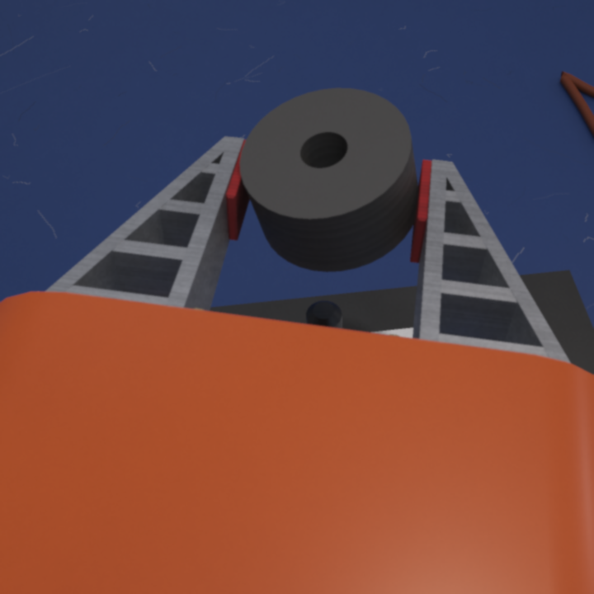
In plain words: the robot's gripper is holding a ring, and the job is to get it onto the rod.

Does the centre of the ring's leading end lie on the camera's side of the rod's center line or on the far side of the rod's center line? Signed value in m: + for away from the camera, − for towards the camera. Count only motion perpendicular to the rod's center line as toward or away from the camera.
-0.0006
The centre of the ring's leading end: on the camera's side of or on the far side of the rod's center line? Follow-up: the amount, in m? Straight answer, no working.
0.0006 m to the camera's side
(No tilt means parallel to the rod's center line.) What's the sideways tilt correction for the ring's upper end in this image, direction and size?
Right, 9.9°
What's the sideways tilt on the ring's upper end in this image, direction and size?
Left, 9.9°
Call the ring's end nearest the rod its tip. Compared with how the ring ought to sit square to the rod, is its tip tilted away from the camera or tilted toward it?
Away from the camera
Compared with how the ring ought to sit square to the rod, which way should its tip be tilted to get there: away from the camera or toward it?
Toward it
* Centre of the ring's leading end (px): (339, 206)
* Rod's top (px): (323, 310)
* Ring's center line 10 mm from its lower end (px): (331, 179)
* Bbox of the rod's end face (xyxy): [312, 301, 334, 318]
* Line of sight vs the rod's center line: 37.7°
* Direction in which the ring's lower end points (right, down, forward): [0.21, 0.54, 0.81]
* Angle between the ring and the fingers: 80.1°
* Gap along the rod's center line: 0.0411 m
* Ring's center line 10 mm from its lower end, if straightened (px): (339, 175)
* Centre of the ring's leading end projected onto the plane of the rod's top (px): (338, 311)
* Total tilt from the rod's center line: 11.2°
